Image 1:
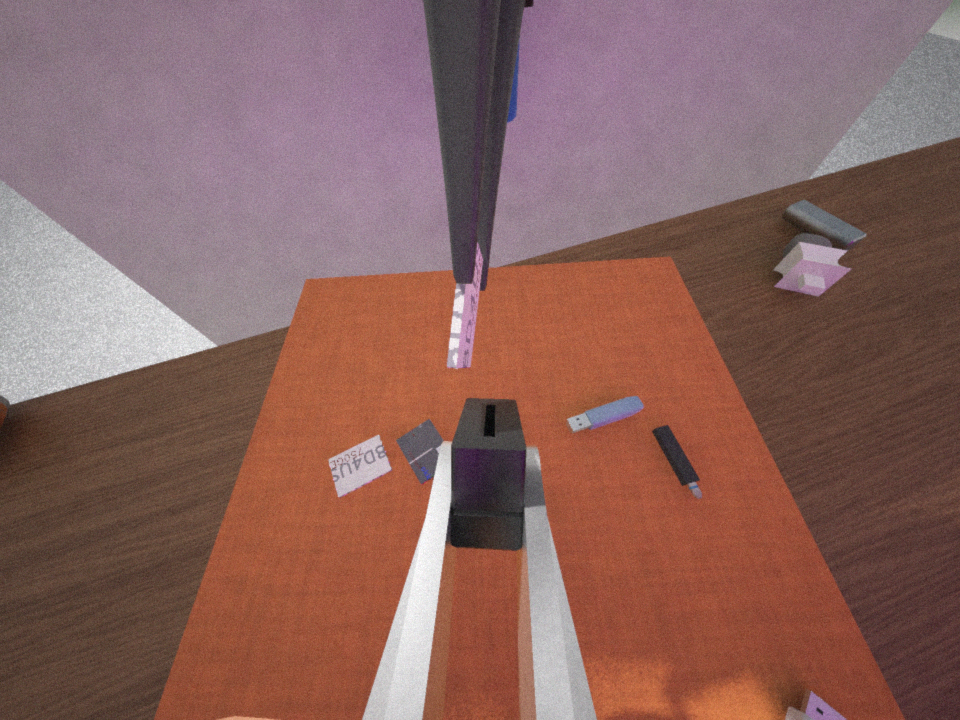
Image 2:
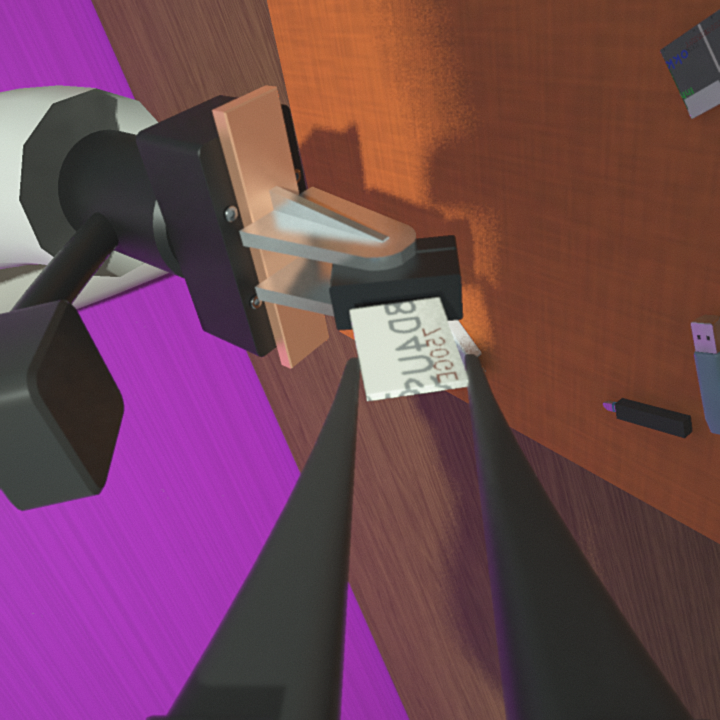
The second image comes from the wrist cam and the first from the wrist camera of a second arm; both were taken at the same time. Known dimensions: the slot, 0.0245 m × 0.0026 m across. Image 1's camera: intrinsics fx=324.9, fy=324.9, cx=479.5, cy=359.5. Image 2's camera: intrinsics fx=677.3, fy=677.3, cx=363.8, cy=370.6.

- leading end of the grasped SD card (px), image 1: (460, 367)
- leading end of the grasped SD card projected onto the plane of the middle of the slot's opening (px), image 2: (394, 279)
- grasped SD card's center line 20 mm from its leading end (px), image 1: (469, 290)
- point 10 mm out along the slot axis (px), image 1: (491, 381)
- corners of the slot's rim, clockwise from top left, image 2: (354, 303), (439, 295), (439, 303), (355, 311)
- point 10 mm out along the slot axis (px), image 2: (396, 323)
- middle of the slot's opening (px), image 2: (396, 303)
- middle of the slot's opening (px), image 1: (490, 418)
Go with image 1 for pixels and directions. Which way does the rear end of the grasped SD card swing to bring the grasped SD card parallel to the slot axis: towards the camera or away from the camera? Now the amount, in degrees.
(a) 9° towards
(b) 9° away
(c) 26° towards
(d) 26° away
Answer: a
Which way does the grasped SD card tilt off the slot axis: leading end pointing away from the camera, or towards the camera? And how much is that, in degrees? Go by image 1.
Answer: towards, 9°
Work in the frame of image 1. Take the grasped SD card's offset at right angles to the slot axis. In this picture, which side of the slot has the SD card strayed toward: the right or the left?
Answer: It has strayed toward the left.
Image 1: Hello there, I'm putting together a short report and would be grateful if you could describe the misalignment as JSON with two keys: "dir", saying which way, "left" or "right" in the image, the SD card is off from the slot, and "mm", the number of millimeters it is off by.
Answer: {"dir": "left", "mm": 8.0}
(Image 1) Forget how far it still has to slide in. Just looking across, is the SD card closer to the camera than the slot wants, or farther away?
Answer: farther away
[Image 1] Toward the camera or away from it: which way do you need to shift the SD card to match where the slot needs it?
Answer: Toward
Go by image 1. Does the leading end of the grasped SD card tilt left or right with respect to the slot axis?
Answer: left
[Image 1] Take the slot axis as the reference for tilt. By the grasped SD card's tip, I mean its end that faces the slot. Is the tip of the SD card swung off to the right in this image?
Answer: No.
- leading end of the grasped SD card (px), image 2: (394, 306)
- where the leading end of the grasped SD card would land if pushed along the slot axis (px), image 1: (459, 417)
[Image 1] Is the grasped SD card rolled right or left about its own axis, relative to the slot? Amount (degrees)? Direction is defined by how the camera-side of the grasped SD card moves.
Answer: left, 4°
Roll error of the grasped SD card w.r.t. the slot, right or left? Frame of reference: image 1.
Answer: left
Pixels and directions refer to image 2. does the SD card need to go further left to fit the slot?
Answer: no
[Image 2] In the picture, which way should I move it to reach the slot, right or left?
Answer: right
